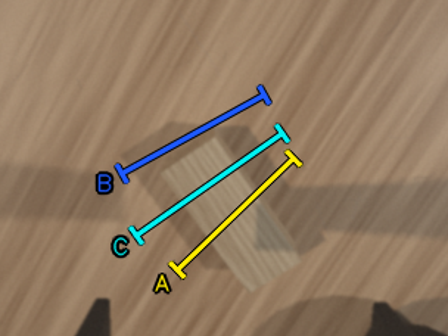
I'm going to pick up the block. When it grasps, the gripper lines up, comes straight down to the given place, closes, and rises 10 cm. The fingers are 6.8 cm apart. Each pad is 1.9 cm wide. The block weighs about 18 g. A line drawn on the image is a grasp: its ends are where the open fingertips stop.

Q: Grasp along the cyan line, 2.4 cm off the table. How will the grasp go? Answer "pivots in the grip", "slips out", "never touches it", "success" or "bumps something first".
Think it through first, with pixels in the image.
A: Open fingertips: (136, 235) and (282, 133)
Way in: clear.
Between the pads: nothing. They close 0.5 cm short of it.
Answer: never touches it
